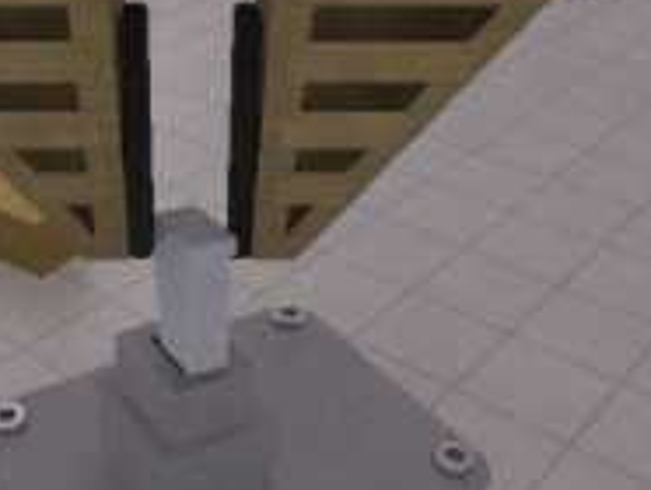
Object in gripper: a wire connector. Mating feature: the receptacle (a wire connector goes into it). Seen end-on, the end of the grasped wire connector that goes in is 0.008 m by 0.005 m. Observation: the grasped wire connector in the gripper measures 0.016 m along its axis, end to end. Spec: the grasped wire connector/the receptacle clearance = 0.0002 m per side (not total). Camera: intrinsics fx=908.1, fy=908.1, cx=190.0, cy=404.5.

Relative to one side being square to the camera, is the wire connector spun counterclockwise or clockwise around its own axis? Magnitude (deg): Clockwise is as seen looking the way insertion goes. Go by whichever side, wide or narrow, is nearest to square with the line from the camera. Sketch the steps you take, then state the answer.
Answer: Across its tip, its midline runs from (173, 360) to (212, 349)
Square to the camera, that would run from (171, 355) to (214, 354)
So it's rolled about 27° counterclockwise
Answer: Counterclockwise, 27°
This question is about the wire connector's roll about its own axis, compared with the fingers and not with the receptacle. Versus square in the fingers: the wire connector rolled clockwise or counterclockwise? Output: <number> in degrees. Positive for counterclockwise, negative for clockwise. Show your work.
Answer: Across its tip, its midline runs from (173, 360) to (212, 349)
Square in the fingers, that would run from (171, 355) to (214, 354)
So it's rolled about 27° counterclockwise
Answer: 27
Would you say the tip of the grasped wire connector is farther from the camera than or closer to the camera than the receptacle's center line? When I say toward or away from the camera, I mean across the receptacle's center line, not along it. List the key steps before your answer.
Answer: Tip at (193, 354), receptacle at (185, 348)
Gap along the axis ≈ 0.6 mm
Pushed straight in, it lands at (193, 358)
Its miss has a component of 9.8 px closer to the camera
Scale that way ≈ 5.28 px/mm
Offset = 9.8 / 5.28 = 1.9 mm
Answer: Closer
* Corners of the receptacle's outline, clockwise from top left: (147, 337), (186, 323), (223, 360), (183, 375)
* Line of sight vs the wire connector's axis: 58°
